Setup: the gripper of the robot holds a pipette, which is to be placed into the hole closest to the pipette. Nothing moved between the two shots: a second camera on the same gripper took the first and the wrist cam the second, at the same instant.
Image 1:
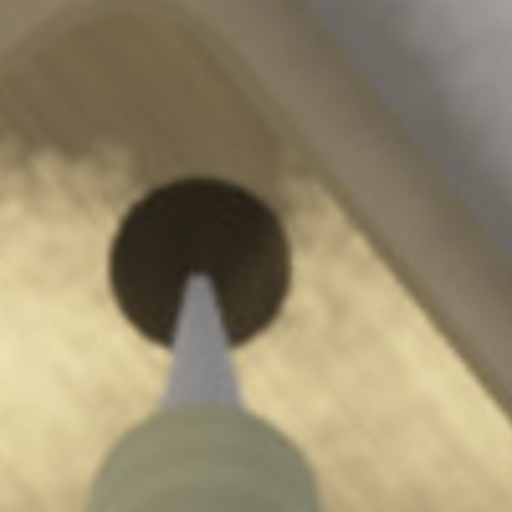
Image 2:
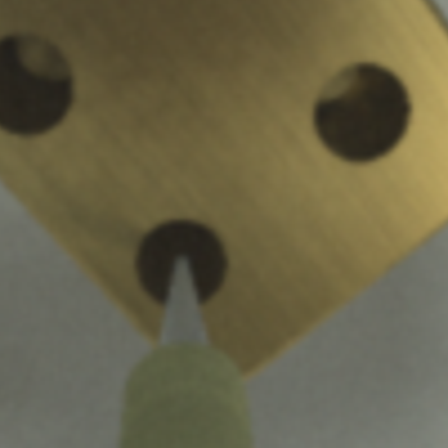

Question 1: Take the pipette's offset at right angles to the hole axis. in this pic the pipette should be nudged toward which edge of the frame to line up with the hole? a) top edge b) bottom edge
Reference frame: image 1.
a
